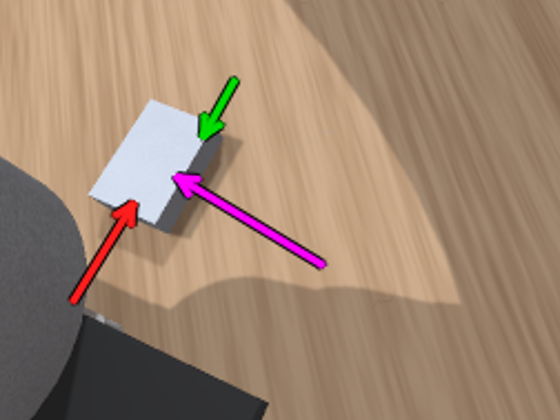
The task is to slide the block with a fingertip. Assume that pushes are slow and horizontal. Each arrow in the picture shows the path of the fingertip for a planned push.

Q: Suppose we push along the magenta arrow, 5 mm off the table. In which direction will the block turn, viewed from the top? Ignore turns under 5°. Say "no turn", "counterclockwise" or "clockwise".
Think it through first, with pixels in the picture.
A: The push goes from (321, 264) to (178, 177).
In the picture, it goes mostly left.
The center of mass is at (159, 165).
The push's line passes through the center of mass.
Pushing left, through the center of mass, slides it with almost no turn.
Answer: no turn
